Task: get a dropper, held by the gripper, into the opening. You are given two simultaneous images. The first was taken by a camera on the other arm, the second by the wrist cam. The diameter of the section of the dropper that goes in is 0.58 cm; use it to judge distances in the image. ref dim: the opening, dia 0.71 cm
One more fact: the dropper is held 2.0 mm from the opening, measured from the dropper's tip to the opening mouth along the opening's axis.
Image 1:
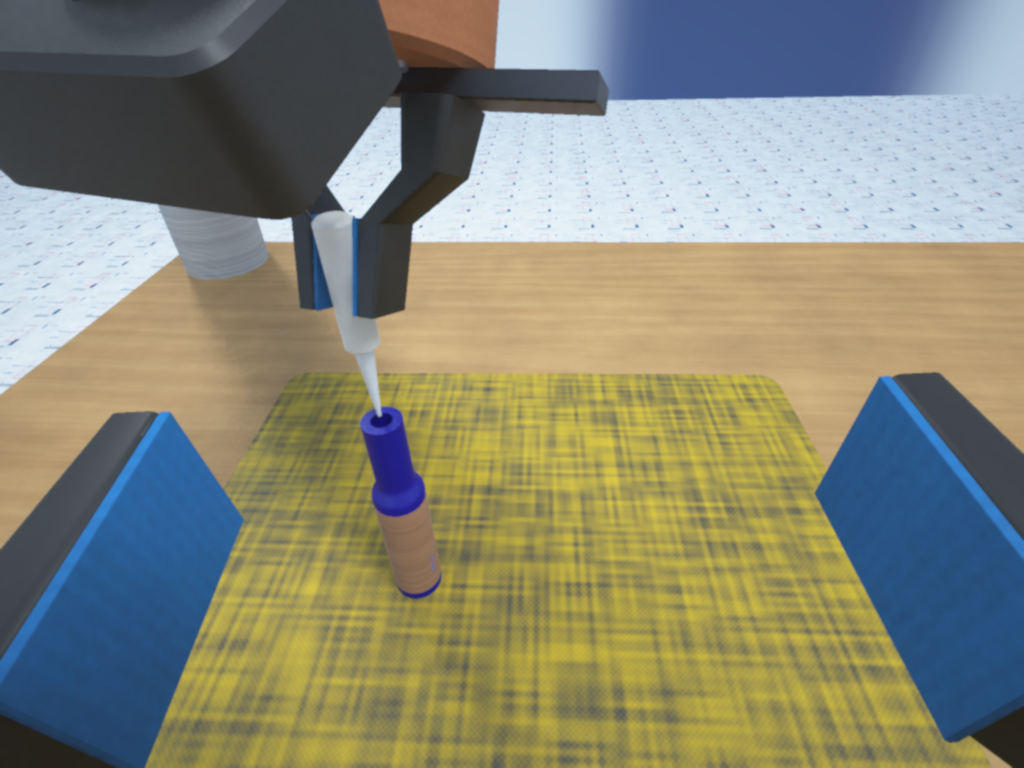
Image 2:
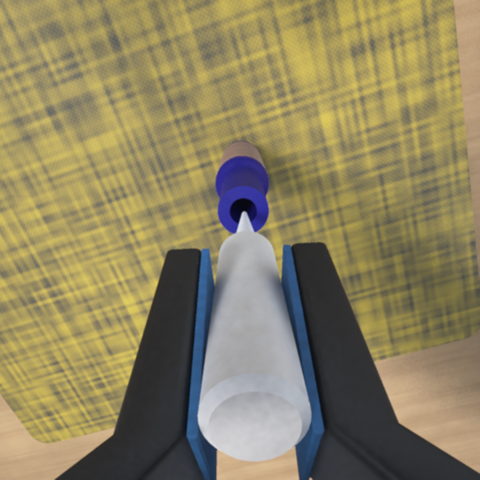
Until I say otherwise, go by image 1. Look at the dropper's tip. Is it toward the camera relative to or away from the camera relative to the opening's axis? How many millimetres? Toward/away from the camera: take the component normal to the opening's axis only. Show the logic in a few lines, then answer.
Image 1: leading end at (379, 415), opening at (381, 420)
Image 2: leading end at (244, 213), opening at (243, 211)
Let g be the gap along the axis, d the offset away from image 1's camera, and s the offset to the right in image 1
s ≈ -0.2 mm
In image 1 it looks 1.6 mm out along the axis: 0.76 g + 0.65 d = 1.6
In image 2 it looks 0.3 mm across the axis (right is positive): 0.61 d - 0.79 s = 0.3
Solving: g = 1.9 mm, d = 0.2 mm
Answer: 0.2 mm away
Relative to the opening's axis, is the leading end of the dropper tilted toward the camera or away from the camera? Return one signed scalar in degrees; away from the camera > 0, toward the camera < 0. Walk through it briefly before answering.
Leading end at (379, 415)
50 mm back along its center line: (344, 269)
If it were straight, that would be at (344, 269)
The difference has a component of 0.0 px away from the camera
At about 1.68 px/mm, that's 0.0 / 1.68 = 0.0 mm
Its back end leans asin(0.0 / 50) = 0° that way
Answer: 0
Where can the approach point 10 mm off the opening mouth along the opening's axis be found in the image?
(375, 395)
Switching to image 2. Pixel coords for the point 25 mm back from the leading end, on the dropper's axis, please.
(246, 252)
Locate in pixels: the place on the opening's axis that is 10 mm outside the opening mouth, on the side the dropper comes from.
(243, 223)
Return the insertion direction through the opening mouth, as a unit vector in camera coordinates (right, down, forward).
[0.00, -0.36, 0.93]
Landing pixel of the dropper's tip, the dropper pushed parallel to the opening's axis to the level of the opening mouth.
(244, 211)
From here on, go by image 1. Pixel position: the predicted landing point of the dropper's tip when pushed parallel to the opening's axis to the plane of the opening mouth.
(380, 420)
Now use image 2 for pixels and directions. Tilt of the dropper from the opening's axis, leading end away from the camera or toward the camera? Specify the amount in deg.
0°
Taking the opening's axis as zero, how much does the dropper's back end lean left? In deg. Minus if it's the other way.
0
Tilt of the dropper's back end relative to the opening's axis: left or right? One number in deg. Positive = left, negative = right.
0
